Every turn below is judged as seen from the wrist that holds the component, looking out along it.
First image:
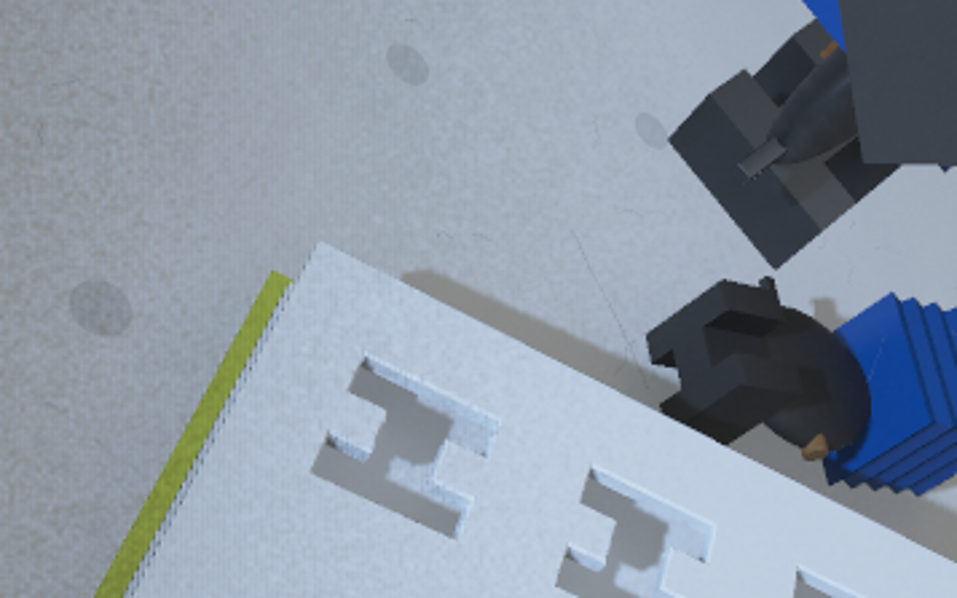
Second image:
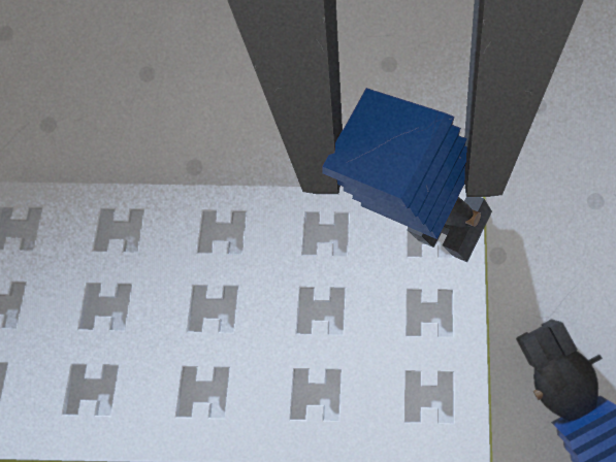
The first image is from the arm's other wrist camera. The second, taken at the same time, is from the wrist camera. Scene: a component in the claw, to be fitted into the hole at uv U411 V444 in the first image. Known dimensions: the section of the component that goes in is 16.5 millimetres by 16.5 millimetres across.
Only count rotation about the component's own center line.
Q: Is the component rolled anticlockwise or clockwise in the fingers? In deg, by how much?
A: 28° clockwise
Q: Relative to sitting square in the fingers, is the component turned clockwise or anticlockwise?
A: clockwise
